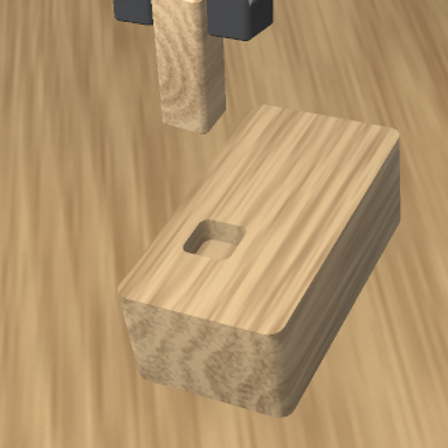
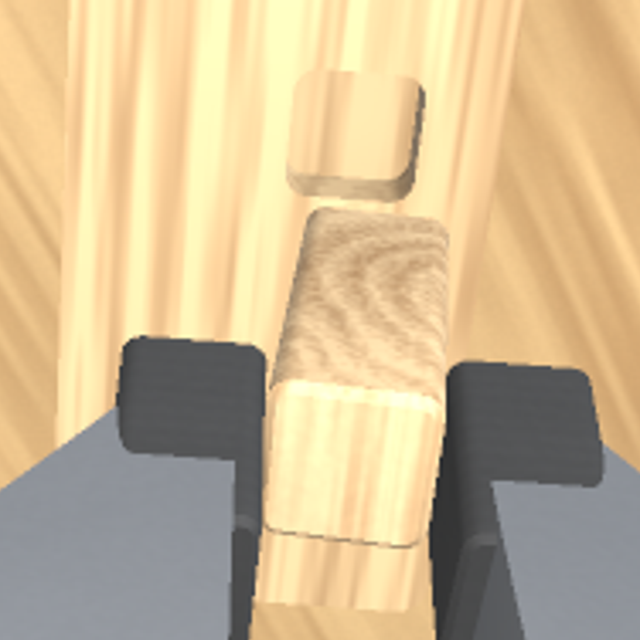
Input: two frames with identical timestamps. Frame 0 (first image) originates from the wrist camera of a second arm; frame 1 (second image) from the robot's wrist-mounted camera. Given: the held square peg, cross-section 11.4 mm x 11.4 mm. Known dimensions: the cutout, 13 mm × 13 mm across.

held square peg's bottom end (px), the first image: (194, 116)
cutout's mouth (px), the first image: (214, 239)
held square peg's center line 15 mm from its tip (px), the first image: (190, 59)
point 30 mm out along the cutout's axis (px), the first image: (197, 138)
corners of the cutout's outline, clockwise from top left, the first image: (203, 217), (249, 228), (226, 261), (179, 250)
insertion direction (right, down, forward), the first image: [0.10, 0.68, 0.72]
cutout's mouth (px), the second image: (354, 137)
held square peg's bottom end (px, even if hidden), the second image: (371, 276)
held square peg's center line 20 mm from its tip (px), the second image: (358, 381)
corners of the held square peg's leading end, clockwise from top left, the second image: (316, 210), (441, 224), (424, 339), (303, 325)
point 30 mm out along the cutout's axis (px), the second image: (370, 249)
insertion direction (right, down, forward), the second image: [0.03, -0.51, 0.86]
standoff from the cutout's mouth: 3.61 cm
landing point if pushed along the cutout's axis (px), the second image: (351, 136)
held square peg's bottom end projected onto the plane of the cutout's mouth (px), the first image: (215, 239)
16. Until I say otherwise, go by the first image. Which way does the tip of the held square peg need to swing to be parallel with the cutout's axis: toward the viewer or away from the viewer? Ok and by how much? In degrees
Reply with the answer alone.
3° toward
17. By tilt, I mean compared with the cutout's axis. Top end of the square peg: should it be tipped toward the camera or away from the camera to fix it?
away
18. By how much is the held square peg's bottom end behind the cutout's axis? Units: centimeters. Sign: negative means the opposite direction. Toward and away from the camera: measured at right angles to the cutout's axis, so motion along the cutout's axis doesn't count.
-0.02
